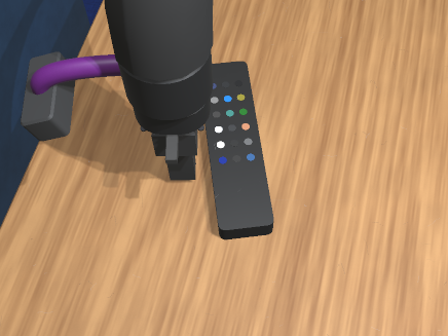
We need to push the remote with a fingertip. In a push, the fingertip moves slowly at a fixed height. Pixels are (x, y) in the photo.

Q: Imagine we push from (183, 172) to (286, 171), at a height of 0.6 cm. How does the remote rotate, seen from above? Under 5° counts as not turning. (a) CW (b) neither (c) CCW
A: c
